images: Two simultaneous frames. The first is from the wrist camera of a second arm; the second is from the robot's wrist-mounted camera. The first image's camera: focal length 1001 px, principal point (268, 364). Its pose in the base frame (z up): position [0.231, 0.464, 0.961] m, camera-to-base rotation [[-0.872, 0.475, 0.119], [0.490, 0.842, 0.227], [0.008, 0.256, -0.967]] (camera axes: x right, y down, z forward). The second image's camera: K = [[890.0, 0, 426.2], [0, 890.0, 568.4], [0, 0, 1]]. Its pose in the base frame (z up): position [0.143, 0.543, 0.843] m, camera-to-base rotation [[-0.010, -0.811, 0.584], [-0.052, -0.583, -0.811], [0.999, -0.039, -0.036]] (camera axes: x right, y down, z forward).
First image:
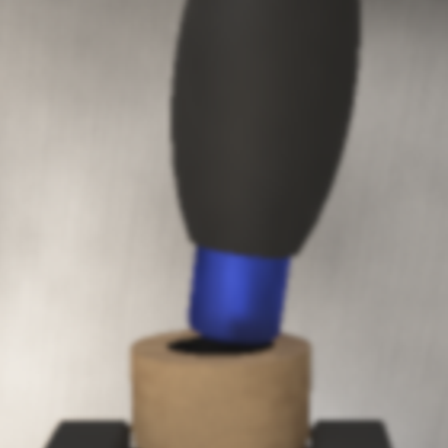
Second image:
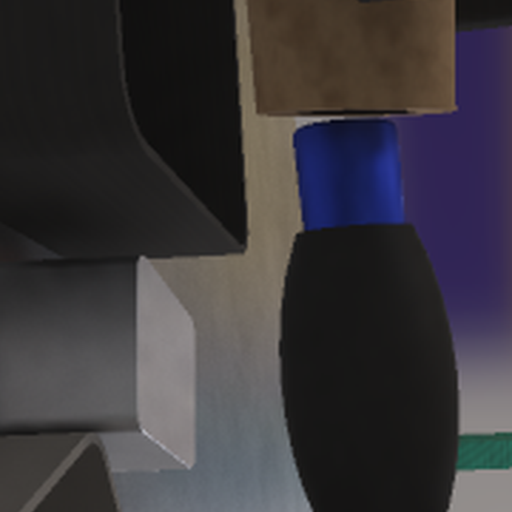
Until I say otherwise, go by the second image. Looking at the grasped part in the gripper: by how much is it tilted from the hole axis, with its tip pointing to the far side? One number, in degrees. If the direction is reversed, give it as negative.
8
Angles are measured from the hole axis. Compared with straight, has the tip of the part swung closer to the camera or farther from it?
farther
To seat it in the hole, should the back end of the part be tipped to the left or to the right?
left
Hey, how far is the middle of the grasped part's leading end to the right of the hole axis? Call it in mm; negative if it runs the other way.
-1.5
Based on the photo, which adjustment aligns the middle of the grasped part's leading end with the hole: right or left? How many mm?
1.5 mm right
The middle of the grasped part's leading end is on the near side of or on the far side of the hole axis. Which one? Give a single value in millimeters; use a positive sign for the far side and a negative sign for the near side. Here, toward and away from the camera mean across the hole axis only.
-1.5
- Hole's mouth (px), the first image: (220, 345)
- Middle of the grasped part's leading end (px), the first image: (233, 330)
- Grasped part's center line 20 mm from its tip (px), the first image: (252, 179)
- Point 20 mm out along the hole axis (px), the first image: (219, 190)
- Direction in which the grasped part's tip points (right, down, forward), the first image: [-0.13, 0.95, 0.29]
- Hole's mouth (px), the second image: (356, 112)
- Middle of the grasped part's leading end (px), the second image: (344, 128)
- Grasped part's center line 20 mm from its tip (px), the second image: (361, 302)
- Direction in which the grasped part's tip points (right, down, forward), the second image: [-0.08, -0.95, -0.30]
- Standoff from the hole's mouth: 1.7 mm
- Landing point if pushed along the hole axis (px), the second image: (343, 112)
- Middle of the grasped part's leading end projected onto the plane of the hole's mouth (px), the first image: (233, 343)
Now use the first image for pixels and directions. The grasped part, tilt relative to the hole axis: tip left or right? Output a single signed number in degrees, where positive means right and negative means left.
-7
